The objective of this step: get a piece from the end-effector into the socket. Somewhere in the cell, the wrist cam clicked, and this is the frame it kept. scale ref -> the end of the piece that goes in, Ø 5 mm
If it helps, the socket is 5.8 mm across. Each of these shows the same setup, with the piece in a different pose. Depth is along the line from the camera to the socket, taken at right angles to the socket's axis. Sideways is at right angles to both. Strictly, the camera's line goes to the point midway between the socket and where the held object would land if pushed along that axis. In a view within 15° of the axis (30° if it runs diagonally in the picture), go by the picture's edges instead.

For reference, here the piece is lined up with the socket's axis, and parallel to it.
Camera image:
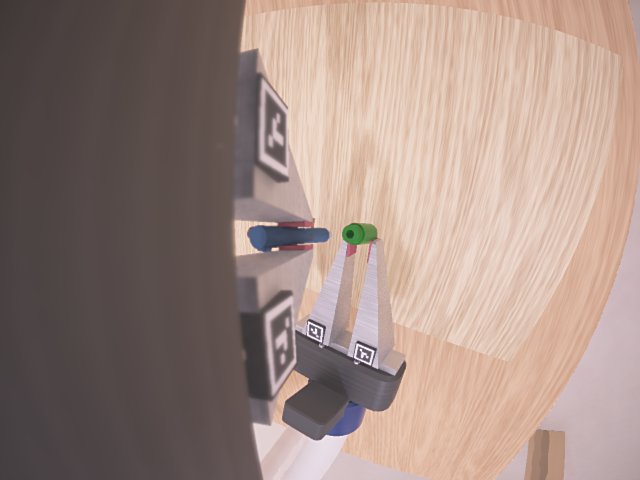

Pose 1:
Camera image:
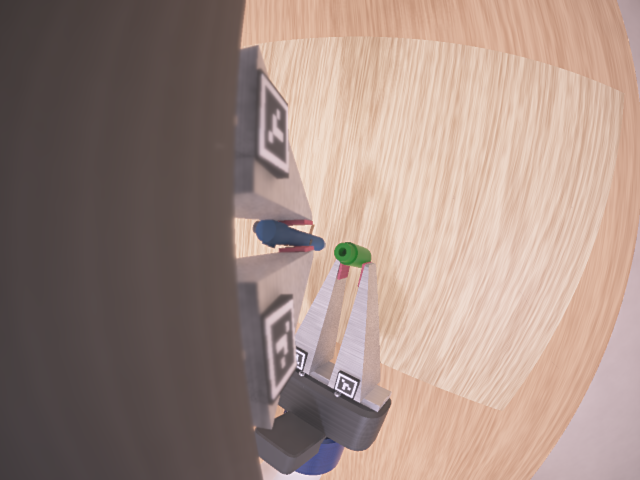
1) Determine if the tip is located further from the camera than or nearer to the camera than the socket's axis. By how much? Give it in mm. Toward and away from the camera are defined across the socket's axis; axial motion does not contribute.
further, 3 mm
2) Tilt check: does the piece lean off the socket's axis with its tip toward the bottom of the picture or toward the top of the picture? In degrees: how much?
up, 1°
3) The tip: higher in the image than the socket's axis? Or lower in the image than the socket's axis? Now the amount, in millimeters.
higher, 1 mm
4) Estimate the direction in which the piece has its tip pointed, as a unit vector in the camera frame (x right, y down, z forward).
[0.40, 0.12, 0.91]

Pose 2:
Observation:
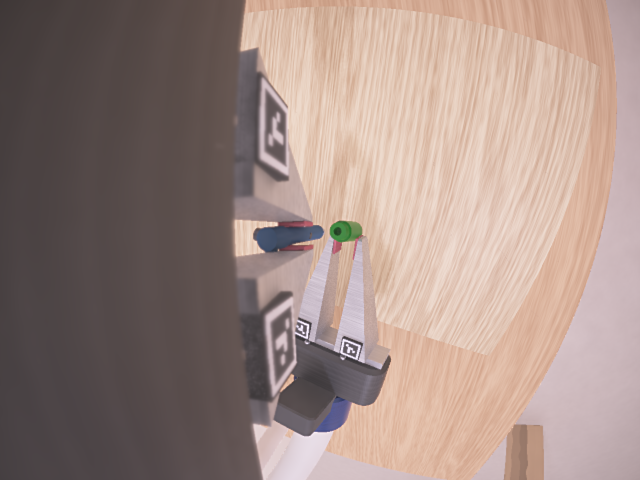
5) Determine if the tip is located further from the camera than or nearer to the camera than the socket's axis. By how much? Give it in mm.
nearer, 2 mm
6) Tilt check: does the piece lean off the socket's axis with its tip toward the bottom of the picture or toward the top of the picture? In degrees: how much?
up, 3°
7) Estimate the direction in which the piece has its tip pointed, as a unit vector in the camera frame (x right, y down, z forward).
[0.38, -0.08, 0.92]

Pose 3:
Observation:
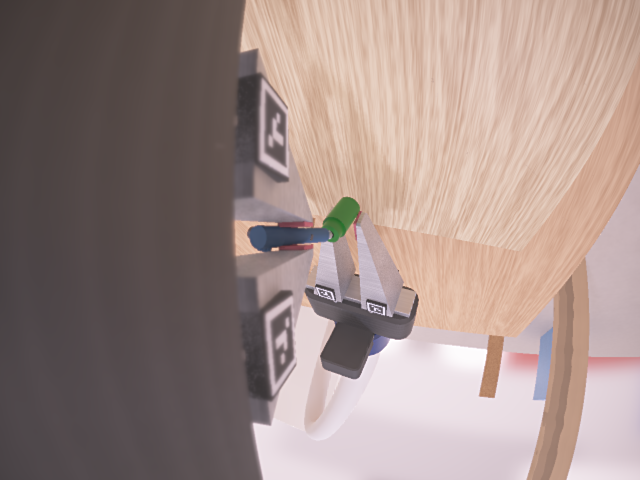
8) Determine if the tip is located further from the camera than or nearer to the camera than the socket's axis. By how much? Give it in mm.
nearer, 2 mm
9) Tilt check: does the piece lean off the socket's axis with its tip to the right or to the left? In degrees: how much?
right, 24°
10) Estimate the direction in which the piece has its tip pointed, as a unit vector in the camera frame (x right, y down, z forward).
[0.53, -0.03, 0.85]

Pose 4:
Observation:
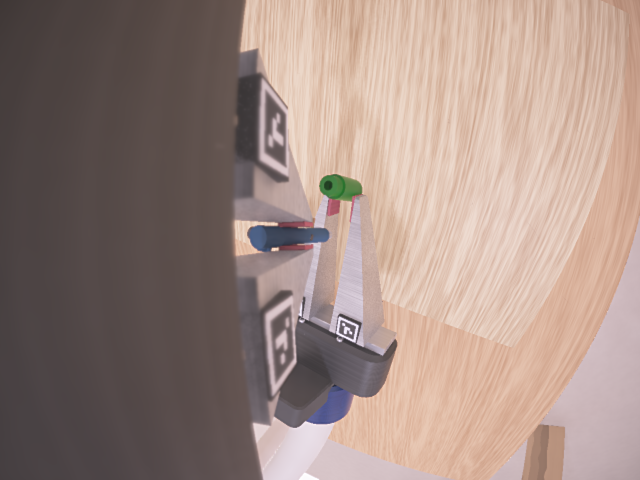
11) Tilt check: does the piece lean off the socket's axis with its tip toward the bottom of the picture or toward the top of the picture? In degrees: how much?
down, 1°
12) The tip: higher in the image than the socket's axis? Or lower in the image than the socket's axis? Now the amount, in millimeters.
lower, 28 mm
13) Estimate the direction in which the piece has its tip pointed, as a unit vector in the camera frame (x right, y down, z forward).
[0.53, -0.03, 0.85]

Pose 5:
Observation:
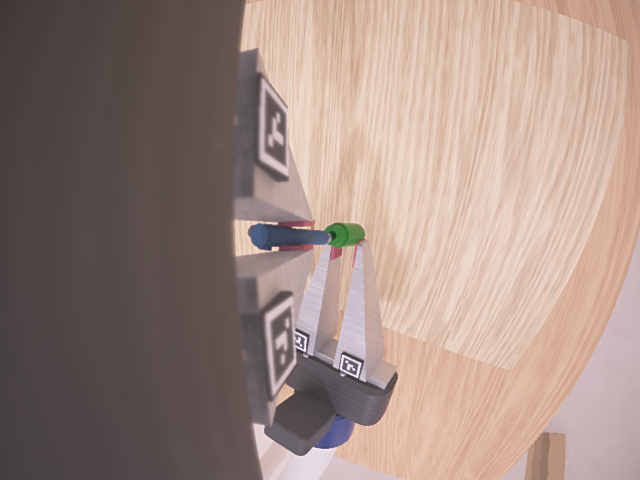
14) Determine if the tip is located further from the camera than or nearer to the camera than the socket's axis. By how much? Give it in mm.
0 mm
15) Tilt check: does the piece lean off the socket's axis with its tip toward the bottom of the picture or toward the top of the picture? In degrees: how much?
down, 3°
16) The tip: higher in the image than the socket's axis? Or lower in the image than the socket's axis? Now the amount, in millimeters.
lower, 1 mm
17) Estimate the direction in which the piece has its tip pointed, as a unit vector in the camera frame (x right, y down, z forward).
[0.51, 0.01, 0.86]

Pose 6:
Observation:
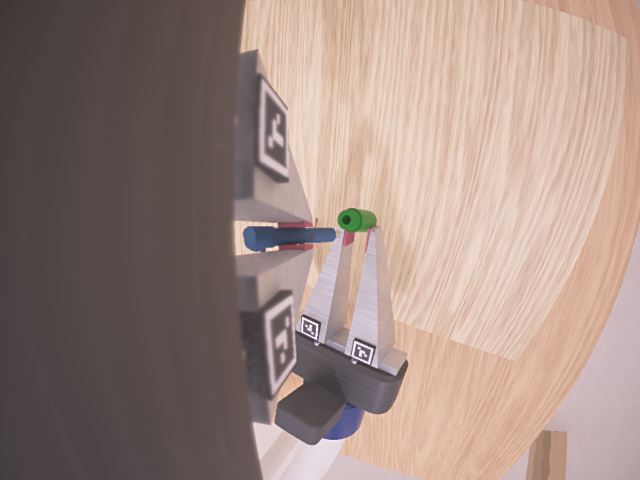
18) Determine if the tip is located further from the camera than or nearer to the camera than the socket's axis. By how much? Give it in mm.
nearer, 1 mm
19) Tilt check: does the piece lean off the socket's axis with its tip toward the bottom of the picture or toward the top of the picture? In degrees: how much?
up, 1°
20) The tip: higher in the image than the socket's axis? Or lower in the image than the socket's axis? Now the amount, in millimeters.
lower, 8 mm
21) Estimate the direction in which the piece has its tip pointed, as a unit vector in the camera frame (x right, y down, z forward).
[0.69, -0.04, 0.72]

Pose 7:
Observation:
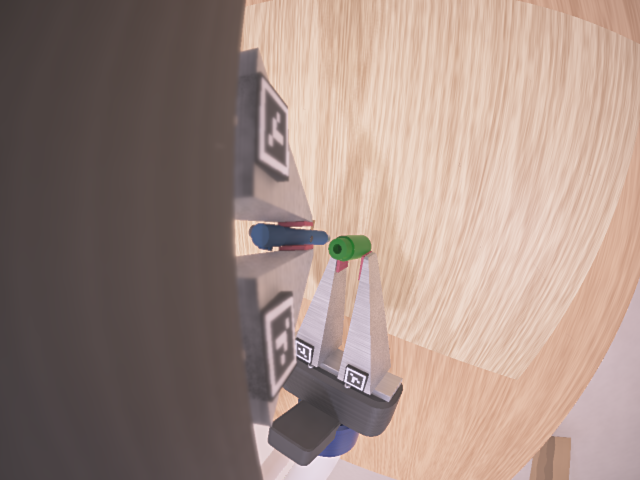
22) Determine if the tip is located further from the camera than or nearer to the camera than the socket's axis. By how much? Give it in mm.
further, 5 mm
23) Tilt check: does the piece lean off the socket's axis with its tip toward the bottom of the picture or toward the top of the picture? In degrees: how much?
down, 2°
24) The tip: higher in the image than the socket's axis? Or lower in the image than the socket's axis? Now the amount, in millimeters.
higher, 7 mm
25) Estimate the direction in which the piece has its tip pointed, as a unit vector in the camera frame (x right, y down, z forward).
[0.49, 0.02, 0.87]
